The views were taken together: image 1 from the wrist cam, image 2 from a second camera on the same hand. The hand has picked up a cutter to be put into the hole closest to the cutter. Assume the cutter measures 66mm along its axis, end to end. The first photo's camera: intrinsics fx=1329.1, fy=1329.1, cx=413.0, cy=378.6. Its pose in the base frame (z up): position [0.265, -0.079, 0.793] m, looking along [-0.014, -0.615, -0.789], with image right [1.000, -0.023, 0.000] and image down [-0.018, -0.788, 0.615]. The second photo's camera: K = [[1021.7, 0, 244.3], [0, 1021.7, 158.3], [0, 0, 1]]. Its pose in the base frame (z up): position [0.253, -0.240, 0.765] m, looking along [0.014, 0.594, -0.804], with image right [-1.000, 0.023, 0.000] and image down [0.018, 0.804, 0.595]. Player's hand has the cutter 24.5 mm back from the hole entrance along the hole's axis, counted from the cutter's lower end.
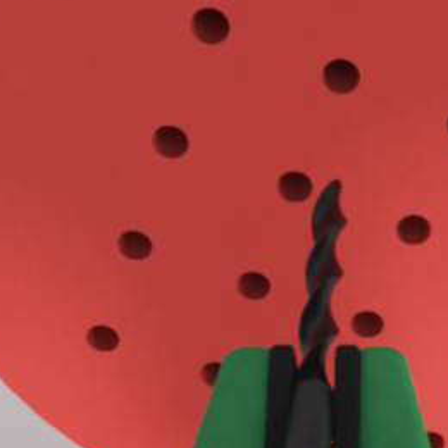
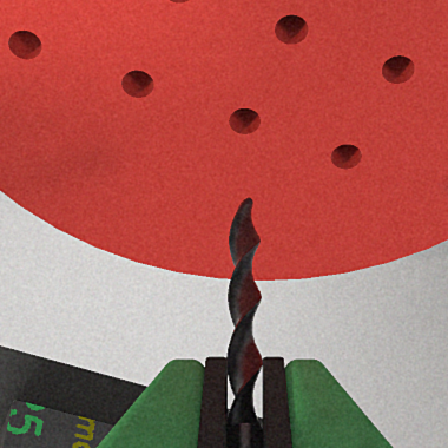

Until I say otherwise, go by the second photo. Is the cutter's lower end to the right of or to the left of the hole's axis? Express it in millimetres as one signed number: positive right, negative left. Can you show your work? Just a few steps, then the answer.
Leading end at (244, 208), hole at (244, 121)
Gap along the axis ≈ 24.5 mm
Pushed straight in, it lands at (244, 106)
Its miss has a component of 0.1 px right
Scale that way ≈ 6.59 px/mm
Offset = 0.1 / 6.59 = 0.0 mm
So: 0.0
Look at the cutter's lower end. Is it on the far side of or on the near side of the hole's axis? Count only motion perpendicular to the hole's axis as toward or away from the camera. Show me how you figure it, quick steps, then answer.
The second photo: leading end at (244, 208), hole at (244, 121)
The first photo: leading end at (332, 193), hole at (340, 76)
Let g be the gap along the axis, d the offset away from the second photo's camera, and s the offset to the right in the second photo
s ≈ 0.0 mm
In the second photo it looks 11.5 mm out along the axis: 0.56 g + 0.83 d = 11.5
In the first photo it looks 12.9 mm out along the axis: 0.43 g - 0.9 d + 0.11 s = 12.9
Solving: g = 24.5 mm, d = -2.6 mm
So: near side
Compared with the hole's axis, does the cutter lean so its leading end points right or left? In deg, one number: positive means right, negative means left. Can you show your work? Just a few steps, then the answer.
Leading end at (244, 208)
30 mm back along its center line: (244, 385)
If it were straight, that would be at (244, 385)
The difference has a component of 0.0 px left
At about 9.26 px/mm, that's 0.0 / 9.26 = 0.0 mm
Its back end leans asin(0.0 / 30) = 0° that way
So: 0
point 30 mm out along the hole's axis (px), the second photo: (244, 252)
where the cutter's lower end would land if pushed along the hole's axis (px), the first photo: (341, 96)
